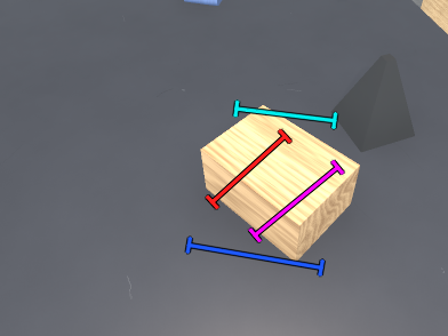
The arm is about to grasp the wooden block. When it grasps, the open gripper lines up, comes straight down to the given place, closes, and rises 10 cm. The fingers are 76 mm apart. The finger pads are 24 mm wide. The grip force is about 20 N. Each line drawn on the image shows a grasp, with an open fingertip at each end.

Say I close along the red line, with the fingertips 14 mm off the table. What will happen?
It's held firmly, and lifts cleanly.
